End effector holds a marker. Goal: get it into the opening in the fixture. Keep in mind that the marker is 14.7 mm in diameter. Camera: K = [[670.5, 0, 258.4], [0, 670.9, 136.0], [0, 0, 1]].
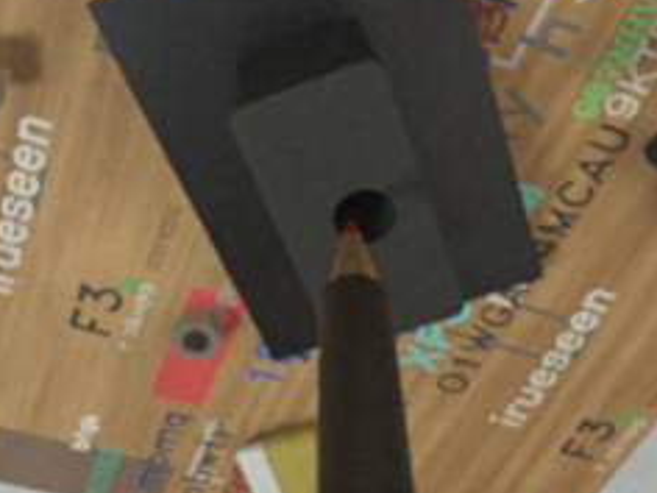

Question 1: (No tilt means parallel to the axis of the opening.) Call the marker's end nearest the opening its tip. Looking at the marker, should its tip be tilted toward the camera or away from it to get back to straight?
toward
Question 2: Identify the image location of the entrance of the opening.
[364, 217]
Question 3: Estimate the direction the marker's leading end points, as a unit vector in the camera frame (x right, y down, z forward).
[0.09, -0.44, 0.90]
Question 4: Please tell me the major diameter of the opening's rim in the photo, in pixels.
65 px
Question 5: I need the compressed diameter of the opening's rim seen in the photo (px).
54 px
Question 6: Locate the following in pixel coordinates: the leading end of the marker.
[350, 222]
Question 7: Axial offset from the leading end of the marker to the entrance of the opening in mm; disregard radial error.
7 mm
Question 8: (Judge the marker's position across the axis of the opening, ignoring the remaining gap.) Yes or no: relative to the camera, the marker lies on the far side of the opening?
No
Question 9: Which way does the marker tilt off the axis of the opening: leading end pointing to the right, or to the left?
right
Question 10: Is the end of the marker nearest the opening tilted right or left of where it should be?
right
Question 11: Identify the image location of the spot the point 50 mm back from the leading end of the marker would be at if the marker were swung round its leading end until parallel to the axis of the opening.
[388, 378]
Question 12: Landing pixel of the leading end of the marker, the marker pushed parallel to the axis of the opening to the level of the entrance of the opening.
[346, 206]
